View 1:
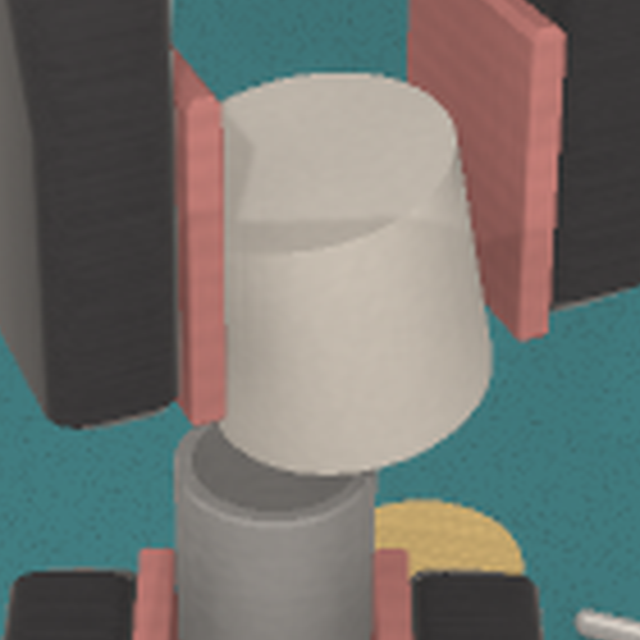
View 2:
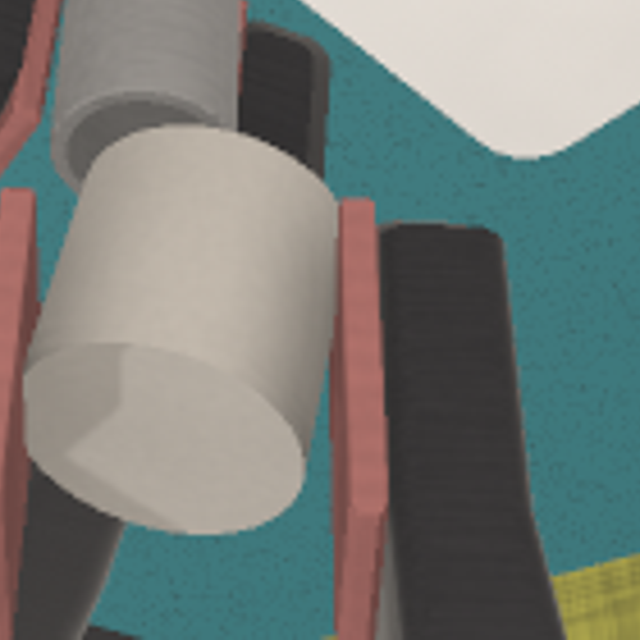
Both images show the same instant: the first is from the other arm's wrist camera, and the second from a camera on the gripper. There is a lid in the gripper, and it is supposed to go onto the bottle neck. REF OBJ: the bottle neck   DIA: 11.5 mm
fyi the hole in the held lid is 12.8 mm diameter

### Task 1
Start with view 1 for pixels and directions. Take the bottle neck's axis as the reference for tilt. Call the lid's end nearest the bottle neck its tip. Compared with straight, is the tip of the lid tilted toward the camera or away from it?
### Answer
The tip is tilted 5.2° away from the camera.
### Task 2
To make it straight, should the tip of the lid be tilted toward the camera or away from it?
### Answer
The tip should be tilted 5.2° toward the camera.
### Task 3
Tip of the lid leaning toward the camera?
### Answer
No
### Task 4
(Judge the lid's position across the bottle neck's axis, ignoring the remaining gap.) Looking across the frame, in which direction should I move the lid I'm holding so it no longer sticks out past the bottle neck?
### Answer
To the left.
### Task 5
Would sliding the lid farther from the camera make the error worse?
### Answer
Yes
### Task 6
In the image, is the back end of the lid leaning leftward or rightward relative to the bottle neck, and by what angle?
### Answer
Leftward, 9.7°
